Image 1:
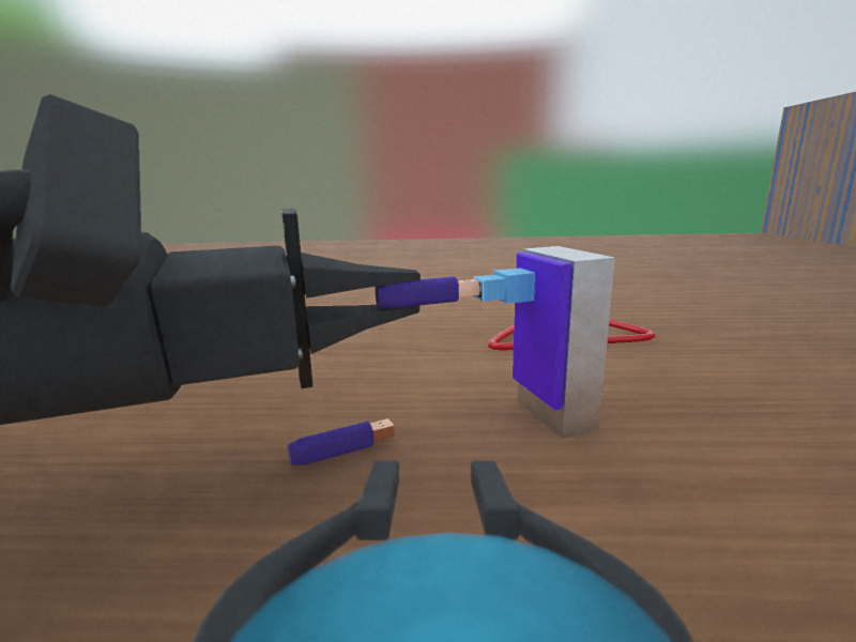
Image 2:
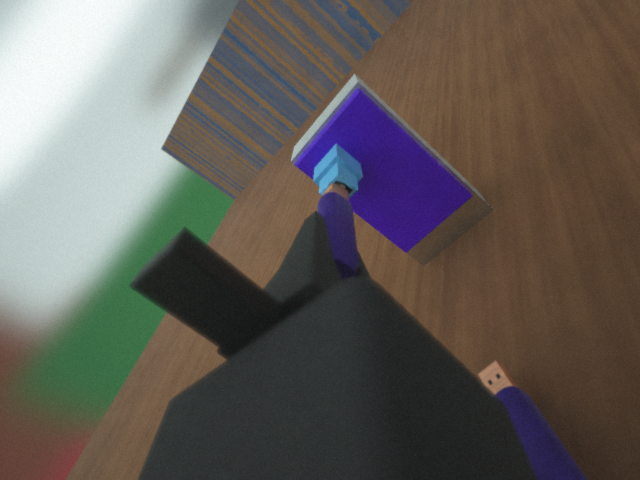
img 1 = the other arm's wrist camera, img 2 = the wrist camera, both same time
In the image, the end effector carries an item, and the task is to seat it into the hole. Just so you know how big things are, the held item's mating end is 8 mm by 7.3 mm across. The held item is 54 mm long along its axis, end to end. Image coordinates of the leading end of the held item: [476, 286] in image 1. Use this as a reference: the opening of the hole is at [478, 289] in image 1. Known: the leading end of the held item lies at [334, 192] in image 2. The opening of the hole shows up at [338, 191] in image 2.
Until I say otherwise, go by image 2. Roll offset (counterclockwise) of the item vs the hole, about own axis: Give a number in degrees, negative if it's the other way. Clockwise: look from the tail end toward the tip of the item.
3
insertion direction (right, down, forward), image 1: [0.94, -0.11, 0.31]
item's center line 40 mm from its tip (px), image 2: [336, 246]
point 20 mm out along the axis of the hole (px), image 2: [339, 214]
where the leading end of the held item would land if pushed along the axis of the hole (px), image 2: [334, 192]
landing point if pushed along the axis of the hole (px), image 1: [476, 286]
